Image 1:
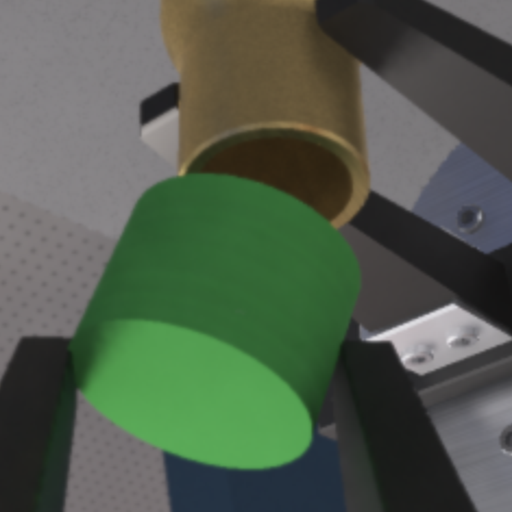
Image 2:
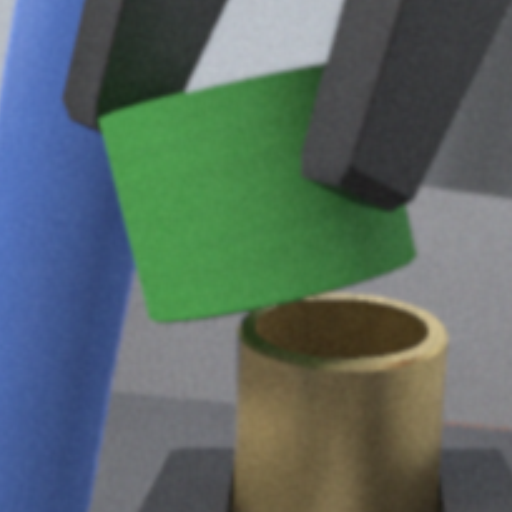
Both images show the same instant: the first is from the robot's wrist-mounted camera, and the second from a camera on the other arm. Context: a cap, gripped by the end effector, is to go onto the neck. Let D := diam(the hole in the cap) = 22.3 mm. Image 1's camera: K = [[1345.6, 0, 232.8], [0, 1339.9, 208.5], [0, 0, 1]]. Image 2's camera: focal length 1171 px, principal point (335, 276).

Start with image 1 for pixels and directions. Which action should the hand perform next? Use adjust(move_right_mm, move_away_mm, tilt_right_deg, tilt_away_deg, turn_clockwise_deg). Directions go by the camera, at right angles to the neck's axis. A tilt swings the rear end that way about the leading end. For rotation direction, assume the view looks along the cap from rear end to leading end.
adjust(3.2, -5.0, 19, 0, 0)
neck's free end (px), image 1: (274, 190)
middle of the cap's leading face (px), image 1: (245, 252)
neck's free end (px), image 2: (342, 326)
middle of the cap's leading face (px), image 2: (284, 287)
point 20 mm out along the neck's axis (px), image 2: (350, 120)
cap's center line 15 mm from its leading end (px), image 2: (246, 129)
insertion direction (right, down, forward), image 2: [-0.03, 0.95, 0.31]
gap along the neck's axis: 4.4 mm
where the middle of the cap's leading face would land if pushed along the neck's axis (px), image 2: (283, 331)
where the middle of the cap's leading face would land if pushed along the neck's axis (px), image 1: (244, 220)
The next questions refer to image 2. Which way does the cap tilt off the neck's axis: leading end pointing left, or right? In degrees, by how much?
right, 15°
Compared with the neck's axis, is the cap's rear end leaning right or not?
no
